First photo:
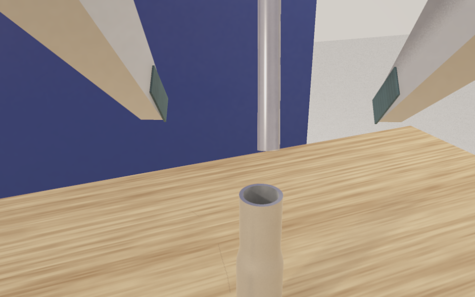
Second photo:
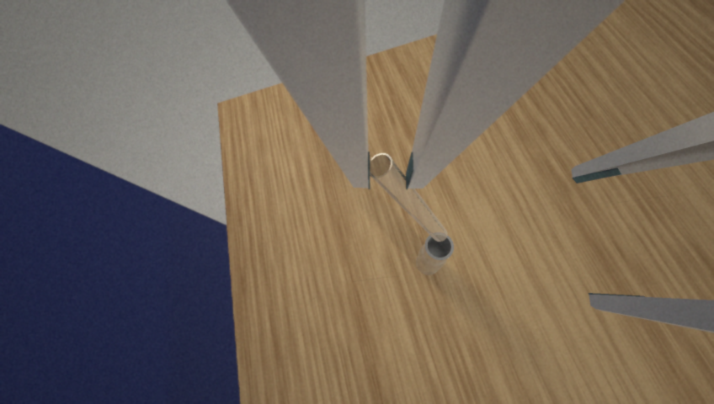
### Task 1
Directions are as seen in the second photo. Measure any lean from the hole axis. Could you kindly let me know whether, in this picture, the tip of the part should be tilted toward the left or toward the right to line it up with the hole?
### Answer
The tip should be tilted toward the left.

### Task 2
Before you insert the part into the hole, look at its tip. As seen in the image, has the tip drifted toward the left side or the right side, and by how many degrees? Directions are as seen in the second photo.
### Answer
The right side, 20 degrees

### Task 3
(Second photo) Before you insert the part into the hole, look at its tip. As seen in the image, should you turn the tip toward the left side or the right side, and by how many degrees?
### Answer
The left side, 20 degrees

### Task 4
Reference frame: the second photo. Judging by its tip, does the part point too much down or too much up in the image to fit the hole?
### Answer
down

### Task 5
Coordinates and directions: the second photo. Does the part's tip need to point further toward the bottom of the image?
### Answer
No

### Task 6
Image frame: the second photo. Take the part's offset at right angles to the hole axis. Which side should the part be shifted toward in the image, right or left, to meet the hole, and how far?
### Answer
Right, 2.4 mm

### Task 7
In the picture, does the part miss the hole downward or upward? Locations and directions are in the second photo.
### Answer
It misses upward in the picture.
